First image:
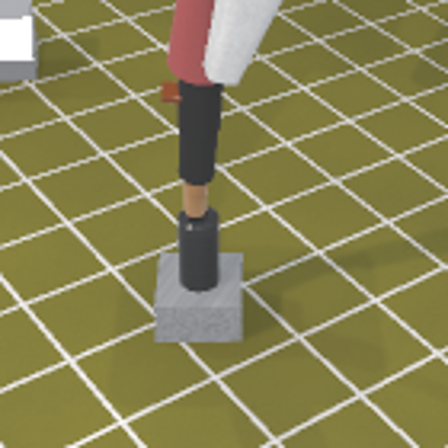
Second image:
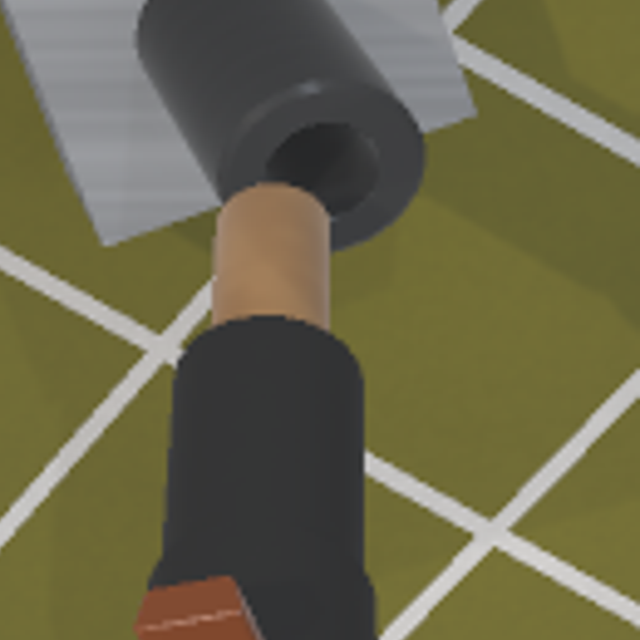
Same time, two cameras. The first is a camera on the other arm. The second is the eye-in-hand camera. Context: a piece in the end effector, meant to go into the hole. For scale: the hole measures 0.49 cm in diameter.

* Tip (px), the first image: [195, 208]
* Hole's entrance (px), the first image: [198, 215]
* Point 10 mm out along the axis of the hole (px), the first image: [197, 177]
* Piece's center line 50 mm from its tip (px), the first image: [203, 35]
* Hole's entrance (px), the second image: [323, 171]
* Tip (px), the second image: [273, 225]
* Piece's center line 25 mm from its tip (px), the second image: [261, 576]
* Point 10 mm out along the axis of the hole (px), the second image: [385, 267]
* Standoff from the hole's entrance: 4 mm
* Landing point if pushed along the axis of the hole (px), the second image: [250, 187]
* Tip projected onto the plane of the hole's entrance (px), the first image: [195, 224]

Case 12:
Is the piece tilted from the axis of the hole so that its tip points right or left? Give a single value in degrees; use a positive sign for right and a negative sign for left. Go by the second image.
12.5

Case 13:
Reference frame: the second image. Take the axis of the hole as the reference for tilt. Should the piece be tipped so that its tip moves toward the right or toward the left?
Its tip should move toward the left.

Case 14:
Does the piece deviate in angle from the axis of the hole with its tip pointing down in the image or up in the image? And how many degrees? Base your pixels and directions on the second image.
Up, 10.4°

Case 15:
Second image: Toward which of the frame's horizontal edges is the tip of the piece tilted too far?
Toward the top edge

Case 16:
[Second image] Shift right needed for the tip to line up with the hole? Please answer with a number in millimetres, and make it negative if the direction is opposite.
3

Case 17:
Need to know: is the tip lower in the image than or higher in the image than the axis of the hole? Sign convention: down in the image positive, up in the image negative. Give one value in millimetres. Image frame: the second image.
1

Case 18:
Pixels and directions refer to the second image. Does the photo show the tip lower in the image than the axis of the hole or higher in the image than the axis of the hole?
Lower
